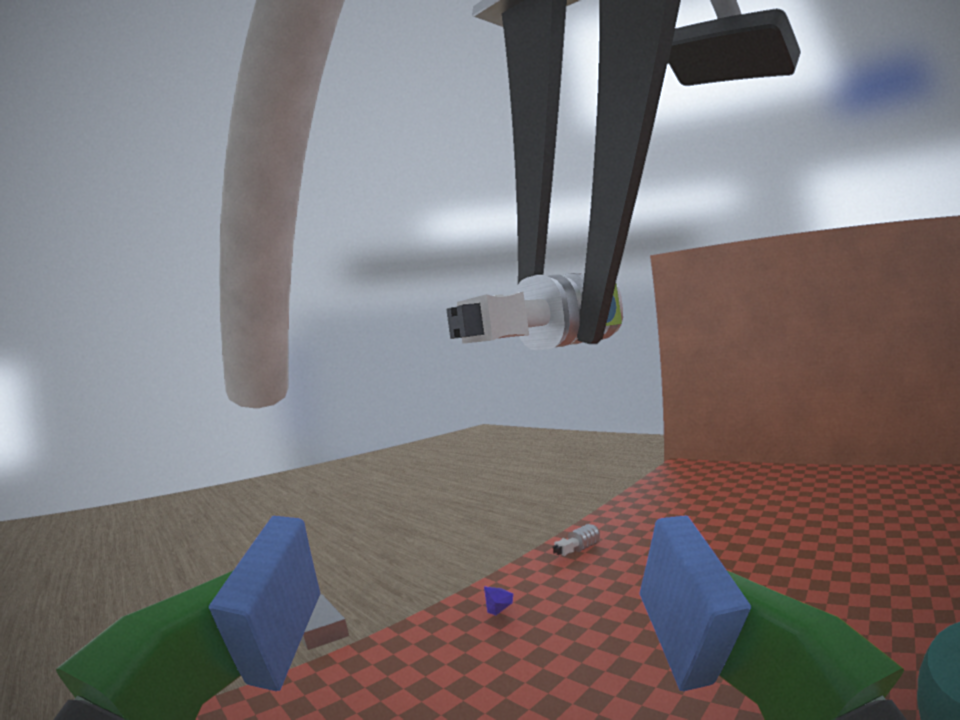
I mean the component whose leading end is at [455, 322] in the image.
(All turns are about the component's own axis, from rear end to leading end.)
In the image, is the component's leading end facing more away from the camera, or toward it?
toward
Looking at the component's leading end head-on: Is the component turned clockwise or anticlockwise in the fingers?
anticlockwise
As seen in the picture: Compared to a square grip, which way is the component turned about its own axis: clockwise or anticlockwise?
anticlockwise
